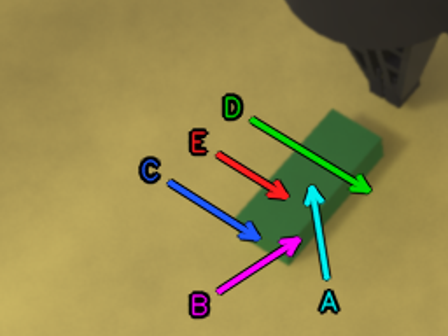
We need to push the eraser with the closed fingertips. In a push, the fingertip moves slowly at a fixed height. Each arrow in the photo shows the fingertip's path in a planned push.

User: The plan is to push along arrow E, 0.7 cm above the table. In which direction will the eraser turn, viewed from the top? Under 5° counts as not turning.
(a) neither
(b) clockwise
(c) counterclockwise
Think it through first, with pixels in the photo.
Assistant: The push goes from (218, 155) to (285, 195).
In the photo, it goes mostly right.
The center of mass is at (310, 186).
The push's line passes below the center of mass.
Pushing right, below the center of mass, turns it counterclockwise.
Answer: c
